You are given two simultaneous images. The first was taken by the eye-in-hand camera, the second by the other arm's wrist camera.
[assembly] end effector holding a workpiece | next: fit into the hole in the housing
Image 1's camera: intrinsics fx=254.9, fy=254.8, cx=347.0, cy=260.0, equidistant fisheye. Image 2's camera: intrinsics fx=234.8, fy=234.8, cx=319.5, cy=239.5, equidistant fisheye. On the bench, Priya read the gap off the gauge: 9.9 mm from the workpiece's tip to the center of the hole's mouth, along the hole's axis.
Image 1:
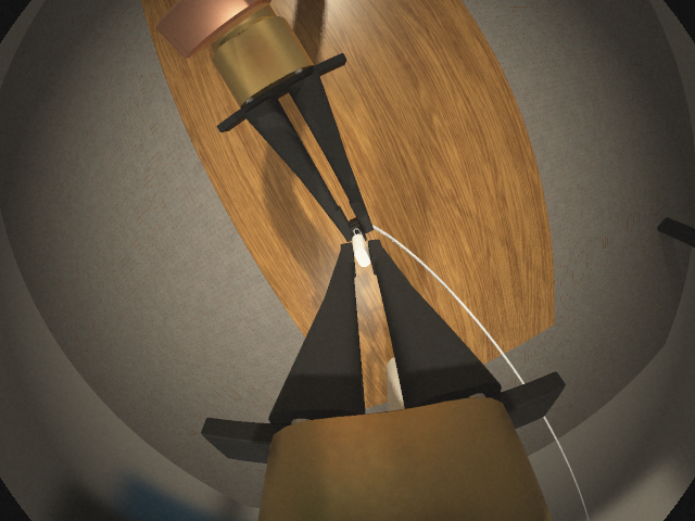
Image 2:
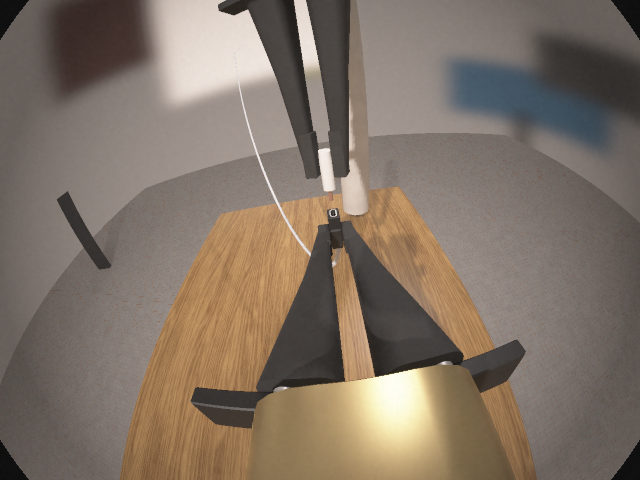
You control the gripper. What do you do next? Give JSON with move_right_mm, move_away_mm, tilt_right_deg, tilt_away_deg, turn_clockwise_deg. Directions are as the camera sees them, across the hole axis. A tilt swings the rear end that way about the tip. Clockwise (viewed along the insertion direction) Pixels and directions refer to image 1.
{"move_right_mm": 0.0, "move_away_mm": 0.0, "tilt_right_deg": 0, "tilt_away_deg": 0, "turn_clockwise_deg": 0}

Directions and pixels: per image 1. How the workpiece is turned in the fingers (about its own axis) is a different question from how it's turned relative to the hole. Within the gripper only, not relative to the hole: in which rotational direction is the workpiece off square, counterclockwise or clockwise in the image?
Counterclockwise

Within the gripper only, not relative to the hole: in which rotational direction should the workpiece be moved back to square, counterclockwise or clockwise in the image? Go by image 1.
Clockwise
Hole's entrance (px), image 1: (358,234)
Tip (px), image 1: (359,239)
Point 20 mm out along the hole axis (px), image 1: (360,244)
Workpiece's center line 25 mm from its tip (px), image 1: (361,254)
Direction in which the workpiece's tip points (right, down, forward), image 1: [-0.02, -0.42, 0.91]
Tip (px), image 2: (331,198)
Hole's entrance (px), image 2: (333,213)
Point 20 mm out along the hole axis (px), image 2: (328,183)
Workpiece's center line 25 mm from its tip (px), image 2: (325,158)
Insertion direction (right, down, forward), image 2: [0.15, 0.83, 0.54]
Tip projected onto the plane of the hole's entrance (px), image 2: (333,213)
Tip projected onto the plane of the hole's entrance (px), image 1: (358,234)
